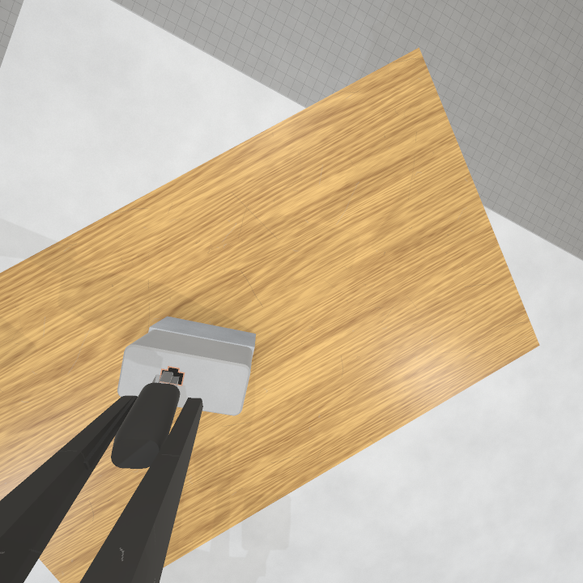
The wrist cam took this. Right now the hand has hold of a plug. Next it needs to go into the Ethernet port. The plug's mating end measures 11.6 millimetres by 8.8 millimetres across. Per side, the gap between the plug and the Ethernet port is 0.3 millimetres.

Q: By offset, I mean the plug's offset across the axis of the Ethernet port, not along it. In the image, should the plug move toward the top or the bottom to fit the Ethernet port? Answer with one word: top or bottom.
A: bottom
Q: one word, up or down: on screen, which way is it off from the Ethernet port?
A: up
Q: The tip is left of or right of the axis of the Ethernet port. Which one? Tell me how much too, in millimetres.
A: right, 1.4 mm
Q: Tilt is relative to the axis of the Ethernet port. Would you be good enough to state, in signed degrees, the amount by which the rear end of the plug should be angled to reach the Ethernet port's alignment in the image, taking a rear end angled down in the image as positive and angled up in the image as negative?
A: -2°
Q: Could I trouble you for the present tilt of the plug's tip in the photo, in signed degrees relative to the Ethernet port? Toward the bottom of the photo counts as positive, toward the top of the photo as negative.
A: -2°
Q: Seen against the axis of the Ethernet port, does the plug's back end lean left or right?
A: right
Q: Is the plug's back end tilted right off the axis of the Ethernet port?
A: yes
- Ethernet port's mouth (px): (171, 377)
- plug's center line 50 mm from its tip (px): (139, 445)
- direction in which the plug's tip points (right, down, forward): [-0.24, -0.15, 0.96]
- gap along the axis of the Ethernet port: 12.0 mm
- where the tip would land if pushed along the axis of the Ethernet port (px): (174, 372)
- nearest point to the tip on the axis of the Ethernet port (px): (164, 386)
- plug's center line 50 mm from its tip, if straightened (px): (118, 443)
